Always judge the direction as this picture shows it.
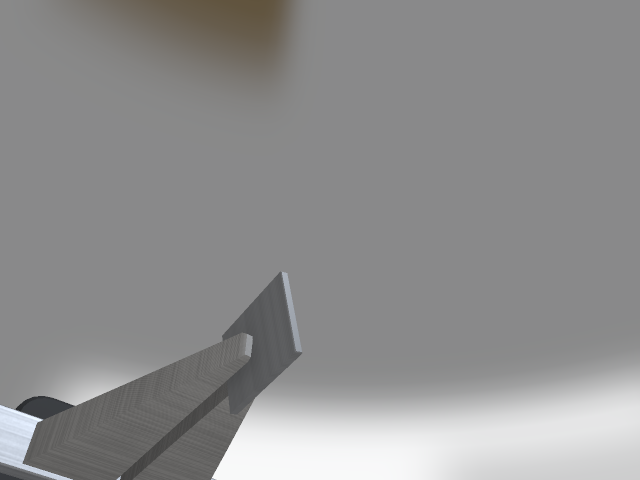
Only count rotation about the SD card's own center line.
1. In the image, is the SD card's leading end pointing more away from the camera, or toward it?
Toward

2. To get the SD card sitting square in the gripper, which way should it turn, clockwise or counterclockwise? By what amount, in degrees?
12.9° clockwise
